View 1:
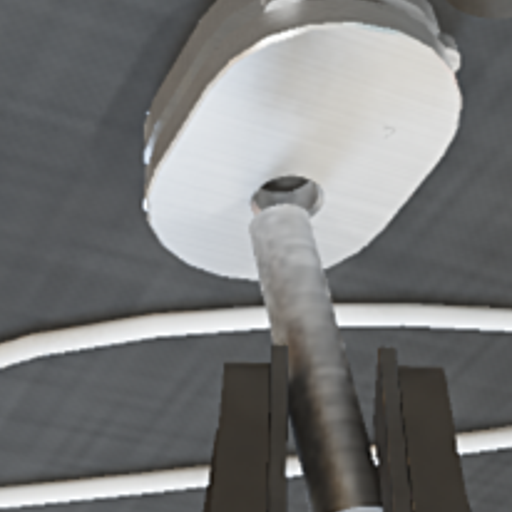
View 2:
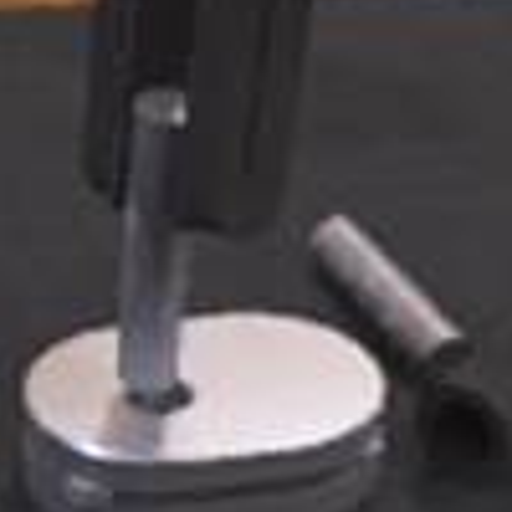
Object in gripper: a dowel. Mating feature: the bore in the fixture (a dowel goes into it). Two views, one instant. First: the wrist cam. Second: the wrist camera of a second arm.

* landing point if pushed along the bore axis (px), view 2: x=146, y=392
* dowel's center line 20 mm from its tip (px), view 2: x=157, y=234
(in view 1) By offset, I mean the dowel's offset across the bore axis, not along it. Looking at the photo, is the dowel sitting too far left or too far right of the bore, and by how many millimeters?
Too far left, 1 mm
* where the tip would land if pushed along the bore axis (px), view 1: x=276, y=207
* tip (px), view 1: x=279, y=224
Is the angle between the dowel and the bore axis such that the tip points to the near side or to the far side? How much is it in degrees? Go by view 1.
3° to the near side
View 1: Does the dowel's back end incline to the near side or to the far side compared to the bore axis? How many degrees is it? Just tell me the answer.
3° to the far side
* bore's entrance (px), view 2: x=159, y=393
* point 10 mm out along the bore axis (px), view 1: x=297, y=267
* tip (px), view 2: x=147, y=373
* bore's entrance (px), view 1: x=287, y=201
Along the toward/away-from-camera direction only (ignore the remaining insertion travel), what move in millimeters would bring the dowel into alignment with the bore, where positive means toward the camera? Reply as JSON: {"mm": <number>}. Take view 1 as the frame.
{"mm": 1}
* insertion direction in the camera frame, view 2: [-0.03, 0.86, 0.52]
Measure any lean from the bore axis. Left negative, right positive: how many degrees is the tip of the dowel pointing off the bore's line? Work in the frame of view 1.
-5°
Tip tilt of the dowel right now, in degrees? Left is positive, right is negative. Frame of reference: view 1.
+5°
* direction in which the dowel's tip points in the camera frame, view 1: [-0.19, -0.64, 0.75]
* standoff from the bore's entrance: 3 mm
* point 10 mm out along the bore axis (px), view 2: x=162, y=322
